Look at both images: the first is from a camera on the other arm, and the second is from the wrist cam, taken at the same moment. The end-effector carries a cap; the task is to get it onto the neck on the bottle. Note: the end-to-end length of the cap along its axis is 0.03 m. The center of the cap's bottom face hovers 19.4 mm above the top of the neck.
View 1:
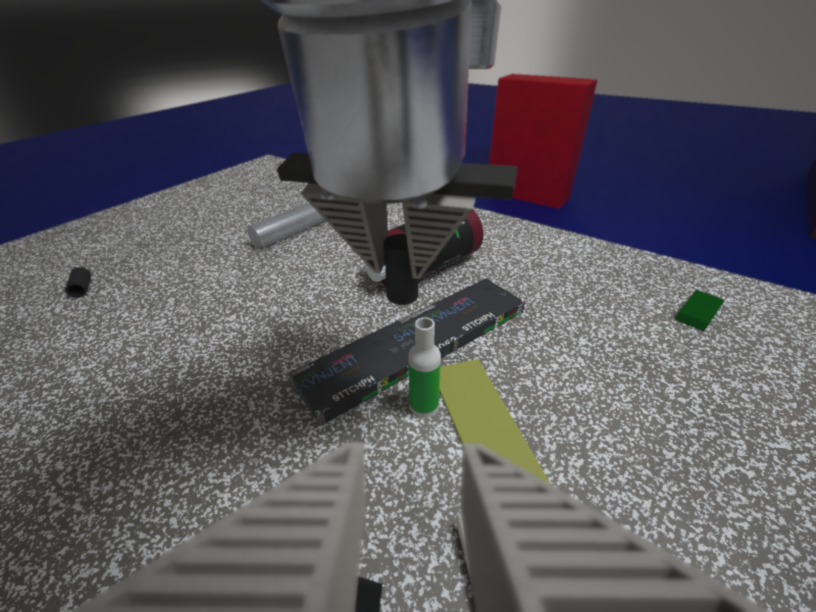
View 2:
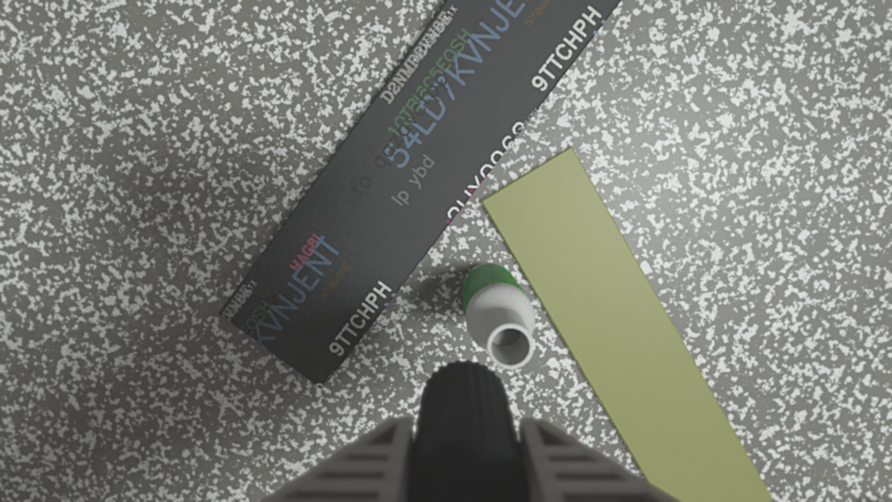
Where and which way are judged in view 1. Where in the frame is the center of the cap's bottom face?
[402, 295]
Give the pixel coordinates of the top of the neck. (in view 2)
[510, 346]
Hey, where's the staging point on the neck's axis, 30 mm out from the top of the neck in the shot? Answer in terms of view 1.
[425, 276]
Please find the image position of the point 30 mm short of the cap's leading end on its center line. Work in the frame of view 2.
[467, 496]
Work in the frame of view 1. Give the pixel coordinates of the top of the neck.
[424, 323]
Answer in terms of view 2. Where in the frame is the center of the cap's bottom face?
[464, 401]
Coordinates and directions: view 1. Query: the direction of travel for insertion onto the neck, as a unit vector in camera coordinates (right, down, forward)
[0.04, 0.78, 0.62]
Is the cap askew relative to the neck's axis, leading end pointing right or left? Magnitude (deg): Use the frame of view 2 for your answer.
0°
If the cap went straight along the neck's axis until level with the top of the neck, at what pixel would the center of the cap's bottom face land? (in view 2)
[462, 366]
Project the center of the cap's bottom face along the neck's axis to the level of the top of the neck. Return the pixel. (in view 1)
[403, 325]
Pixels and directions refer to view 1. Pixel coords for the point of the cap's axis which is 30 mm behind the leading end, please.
[400, 242]
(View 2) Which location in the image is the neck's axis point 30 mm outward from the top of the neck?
[530, 402]
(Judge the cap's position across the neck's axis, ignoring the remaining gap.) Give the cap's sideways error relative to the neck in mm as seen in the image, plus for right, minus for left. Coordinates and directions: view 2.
-11.2 mm
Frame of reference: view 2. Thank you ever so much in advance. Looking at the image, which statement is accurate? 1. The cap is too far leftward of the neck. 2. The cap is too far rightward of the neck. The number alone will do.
1
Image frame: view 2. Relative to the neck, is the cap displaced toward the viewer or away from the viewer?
Away from the viewer
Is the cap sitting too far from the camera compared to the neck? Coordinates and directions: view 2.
Yes
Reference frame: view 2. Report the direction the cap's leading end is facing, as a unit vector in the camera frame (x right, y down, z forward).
[0.02, -0.11, 0.99]
